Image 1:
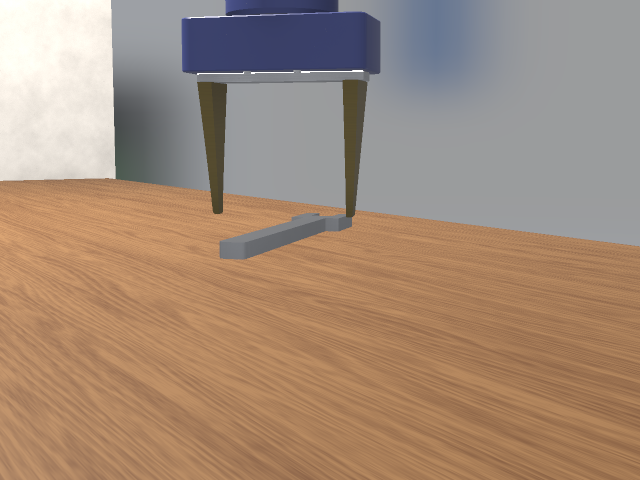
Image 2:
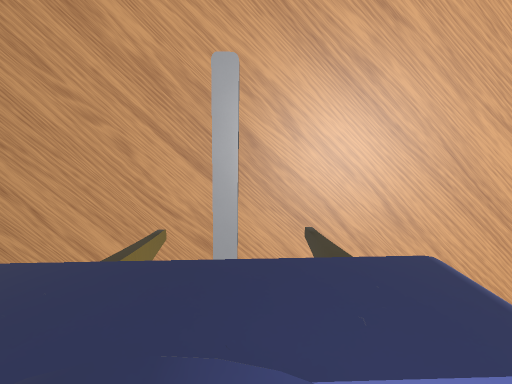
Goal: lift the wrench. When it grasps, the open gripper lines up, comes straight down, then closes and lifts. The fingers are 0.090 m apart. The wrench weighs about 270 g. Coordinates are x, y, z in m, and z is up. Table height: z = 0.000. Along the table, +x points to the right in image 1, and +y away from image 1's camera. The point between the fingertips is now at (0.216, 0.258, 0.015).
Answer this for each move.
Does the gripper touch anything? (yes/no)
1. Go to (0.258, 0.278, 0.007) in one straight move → no
